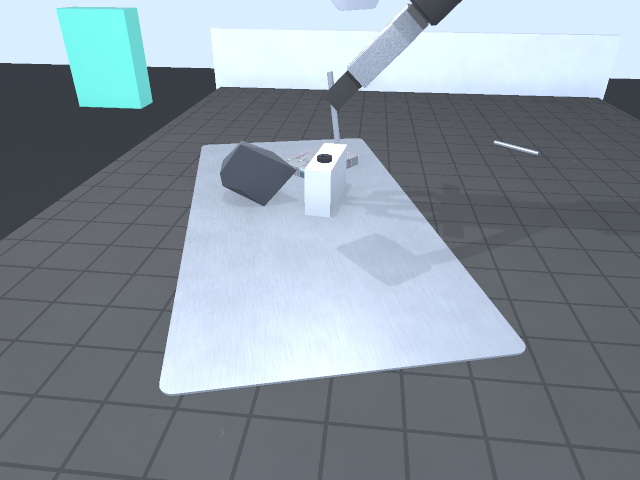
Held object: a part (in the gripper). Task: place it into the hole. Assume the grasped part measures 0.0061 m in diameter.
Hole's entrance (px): (324, 156)
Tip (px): (337, 142)
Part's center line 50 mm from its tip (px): (332, 95)
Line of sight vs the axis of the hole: 70.7°
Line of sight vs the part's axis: 76.6°
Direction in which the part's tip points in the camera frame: [0.12, 0.90, 0.42]
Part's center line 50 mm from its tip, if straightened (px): (338, 95)
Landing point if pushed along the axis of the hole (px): (337, 157)
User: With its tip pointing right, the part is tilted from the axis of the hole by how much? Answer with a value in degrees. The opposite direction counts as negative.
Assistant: 7.6
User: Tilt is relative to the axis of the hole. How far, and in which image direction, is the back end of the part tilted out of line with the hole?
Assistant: 7.6° to the left
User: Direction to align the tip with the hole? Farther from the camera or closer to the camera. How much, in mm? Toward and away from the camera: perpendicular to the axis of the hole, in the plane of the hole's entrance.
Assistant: Unclear from this view: probably between 7.0 mm closer and 7.0 mm farther. I'd look again from closer, or from another side.
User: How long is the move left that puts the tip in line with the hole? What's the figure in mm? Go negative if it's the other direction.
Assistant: 13.9
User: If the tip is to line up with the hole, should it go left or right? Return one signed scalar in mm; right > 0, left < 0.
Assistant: -13.9
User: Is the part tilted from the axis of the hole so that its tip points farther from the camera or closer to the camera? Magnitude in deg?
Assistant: Closer, 4.2°
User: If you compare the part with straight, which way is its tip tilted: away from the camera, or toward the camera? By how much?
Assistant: Toward the camera, 4.2 degrees
